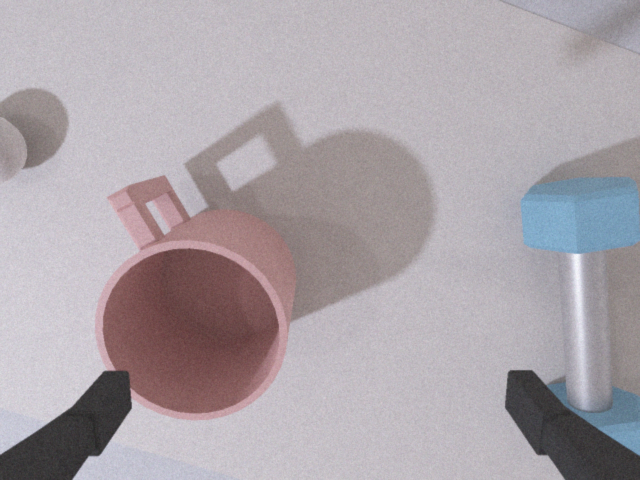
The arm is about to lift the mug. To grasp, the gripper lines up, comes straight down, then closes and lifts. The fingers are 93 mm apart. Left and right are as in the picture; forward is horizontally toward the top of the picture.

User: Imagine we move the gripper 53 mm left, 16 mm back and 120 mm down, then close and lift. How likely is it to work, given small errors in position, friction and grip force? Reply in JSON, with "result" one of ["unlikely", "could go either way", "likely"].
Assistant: {"result": "could go either way"}

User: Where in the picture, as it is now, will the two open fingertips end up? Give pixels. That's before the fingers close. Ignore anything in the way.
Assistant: [116, 294] and [304, 294]

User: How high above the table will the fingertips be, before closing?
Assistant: 60 mm

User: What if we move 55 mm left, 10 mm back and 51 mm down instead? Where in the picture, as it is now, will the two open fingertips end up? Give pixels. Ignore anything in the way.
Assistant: [32, 341] and [295, 341]

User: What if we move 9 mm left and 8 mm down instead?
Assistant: [108, 374] and [461, 374]

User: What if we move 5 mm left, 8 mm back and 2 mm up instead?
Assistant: [109, 423] and [485, 422]
